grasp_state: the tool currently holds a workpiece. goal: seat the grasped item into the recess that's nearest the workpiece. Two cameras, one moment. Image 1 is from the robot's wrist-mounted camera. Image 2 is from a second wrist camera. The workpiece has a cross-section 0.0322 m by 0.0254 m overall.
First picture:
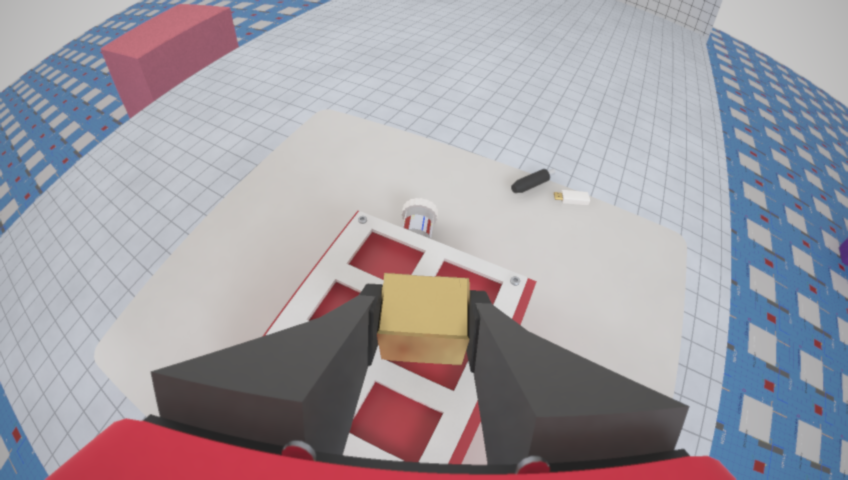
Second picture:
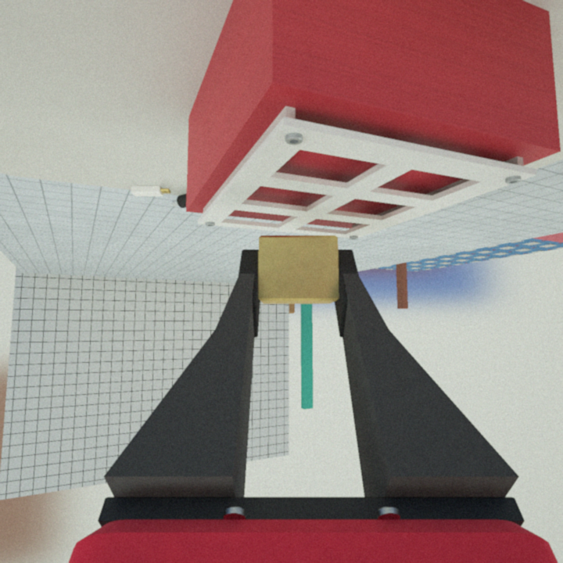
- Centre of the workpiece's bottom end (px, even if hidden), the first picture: (422, 335)
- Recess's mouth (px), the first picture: (432, 351)
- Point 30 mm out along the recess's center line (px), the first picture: (436, 322)
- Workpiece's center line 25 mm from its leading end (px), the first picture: (424, 306)
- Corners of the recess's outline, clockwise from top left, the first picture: (412, 314), (477, 342), (454, 391), (386, 360)
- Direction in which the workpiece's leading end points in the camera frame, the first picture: [-0.03, 0.62, 0.78]
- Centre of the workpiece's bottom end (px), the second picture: (297, 241)
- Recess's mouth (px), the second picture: (286, 200)
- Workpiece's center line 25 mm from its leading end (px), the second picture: (297, 298)
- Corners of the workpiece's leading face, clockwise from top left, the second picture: (261, 235), (335, 235), (328, 246), (263, 246)
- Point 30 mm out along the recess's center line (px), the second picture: (286, 266)
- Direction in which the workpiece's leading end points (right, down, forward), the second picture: [0.00, -0.99, 0.12]
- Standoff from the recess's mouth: 18.8 mm
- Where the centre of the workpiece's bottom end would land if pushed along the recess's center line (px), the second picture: (297, 199)
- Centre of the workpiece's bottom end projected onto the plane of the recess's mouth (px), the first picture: (421, 352)
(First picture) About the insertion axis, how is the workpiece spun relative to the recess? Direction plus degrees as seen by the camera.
CCW 22°
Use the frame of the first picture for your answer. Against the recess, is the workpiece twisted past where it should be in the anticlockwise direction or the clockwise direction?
anticlockwise
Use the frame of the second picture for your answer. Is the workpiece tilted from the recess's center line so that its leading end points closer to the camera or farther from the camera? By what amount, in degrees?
0°
